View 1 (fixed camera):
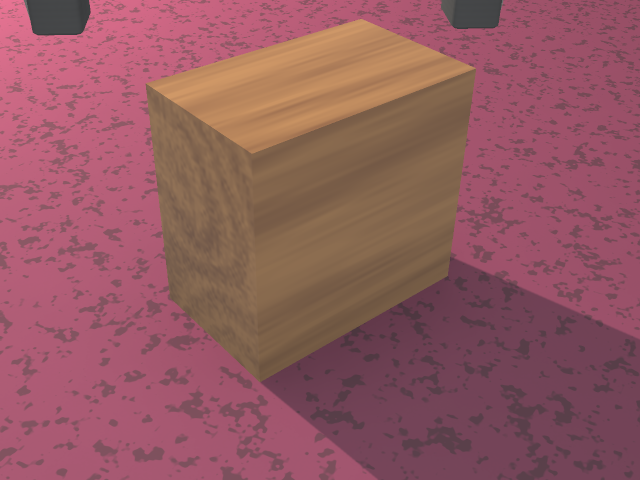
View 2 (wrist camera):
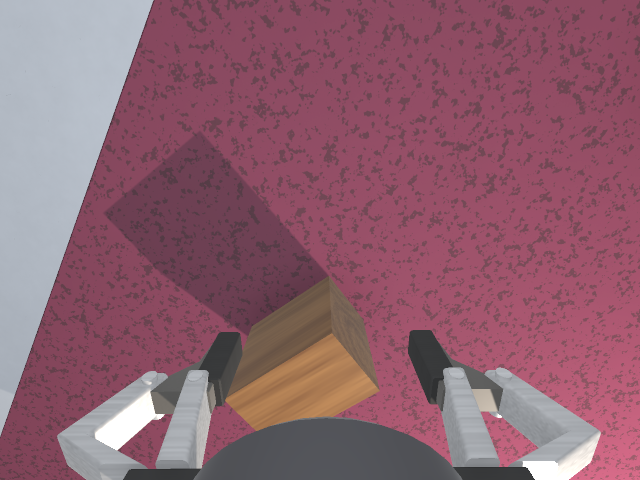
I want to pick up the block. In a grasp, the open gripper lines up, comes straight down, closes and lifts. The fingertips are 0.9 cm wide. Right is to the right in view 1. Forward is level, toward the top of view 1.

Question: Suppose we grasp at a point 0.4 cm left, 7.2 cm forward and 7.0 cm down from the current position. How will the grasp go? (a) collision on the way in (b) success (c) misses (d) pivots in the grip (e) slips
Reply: a
